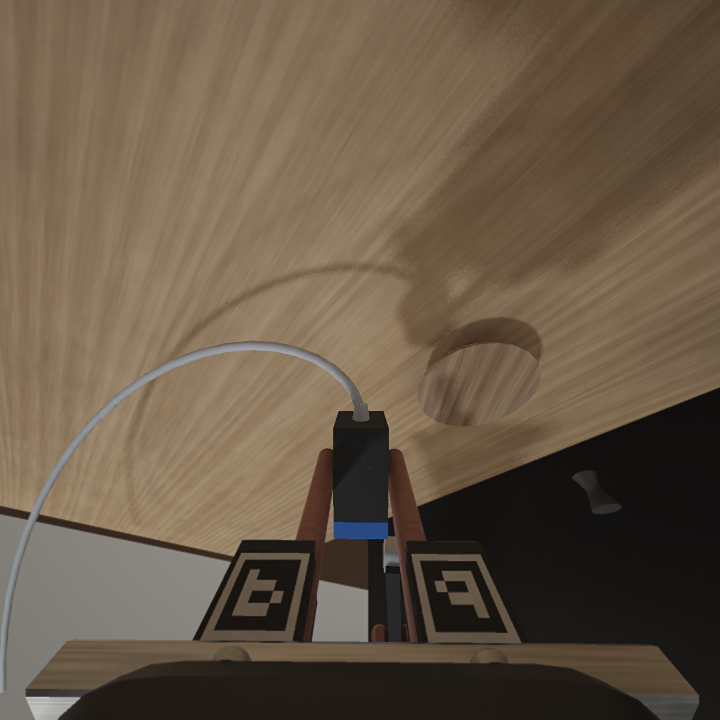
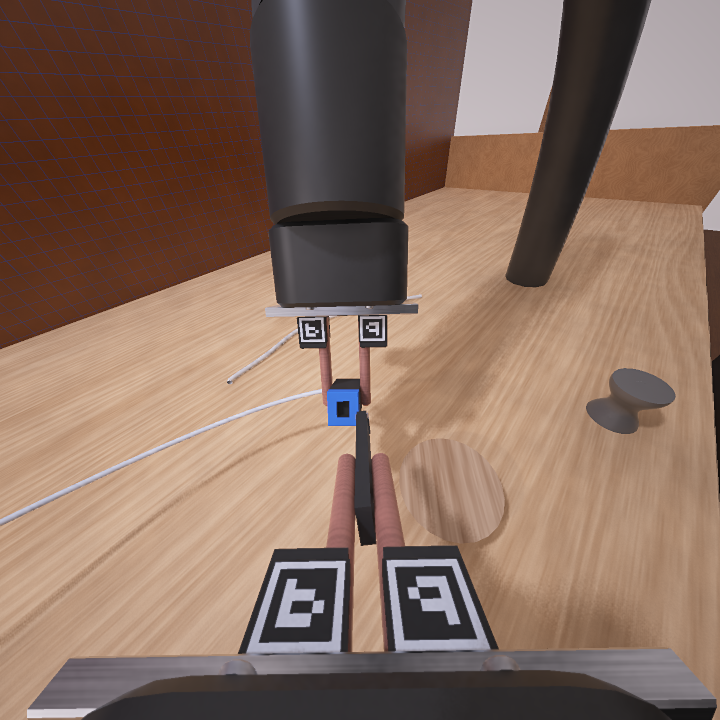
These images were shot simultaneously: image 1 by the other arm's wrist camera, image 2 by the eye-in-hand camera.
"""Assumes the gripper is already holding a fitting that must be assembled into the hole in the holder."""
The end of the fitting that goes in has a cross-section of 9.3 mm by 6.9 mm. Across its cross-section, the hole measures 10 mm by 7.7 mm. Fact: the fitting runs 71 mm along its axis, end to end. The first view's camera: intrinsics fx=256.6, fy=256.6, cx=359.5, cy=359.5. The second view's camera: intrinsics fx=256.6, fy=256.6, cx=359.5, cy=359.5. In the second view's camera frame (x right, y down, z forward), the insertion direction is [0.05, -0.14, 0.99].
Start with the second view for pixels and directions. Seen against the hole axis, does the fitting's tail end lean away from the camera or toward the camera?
Away

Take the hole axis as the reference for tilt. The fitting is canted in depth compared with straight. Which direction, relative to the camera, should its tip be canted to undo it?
Away from the camera

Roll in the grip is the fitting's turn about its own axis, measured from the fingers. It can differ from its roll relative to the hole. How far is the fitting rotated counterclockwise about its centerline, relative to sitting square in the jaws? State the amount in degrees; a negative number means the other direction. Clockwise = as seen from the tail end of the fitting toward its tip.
+6

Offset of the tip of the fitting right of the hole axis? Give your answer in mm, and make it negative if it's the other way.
+12.7

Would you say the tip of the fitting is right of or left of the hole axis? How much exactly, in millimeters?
Right, 12.7 mm

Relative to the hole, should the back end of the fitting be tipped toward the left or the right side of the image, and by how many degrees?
Toward the left side, 4 degrees

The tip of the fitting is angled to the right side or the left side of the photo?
It is angled to the left side.

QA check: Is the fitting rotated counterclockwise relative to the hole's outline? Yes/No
Yes
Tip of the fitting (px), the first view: (392, 543)
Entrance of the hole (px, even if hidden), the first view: (360, 518)
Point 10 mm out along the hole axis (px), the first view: (360, 542)
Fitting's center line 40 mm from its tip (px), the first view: (394, 625)
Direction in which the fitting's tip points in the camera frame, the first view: [-0.05, -0.99, -0.16]
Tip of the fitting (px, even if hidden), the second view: (363, 419)
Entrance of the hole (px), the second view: (343, 409)
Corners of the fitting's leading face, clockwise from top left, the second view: (357, 414), (366, 412), (368, 424), (359, 426)
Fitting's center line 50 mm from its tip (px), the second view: (364, 478)
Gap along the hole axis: 12.0 mm
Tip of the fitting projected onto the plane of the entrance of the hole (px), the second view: (363, 412)
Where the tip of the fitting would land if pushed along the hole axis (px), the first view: (392, 515)

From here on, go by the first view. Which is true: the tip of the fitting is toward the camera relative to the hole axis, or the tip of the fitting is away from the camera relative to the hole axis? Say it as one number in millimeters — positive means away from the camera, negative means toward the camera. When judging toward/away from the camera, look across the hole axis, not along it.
+2.7

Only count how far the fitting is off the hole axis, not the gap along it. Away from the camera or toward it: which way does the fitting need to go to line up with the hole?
toward
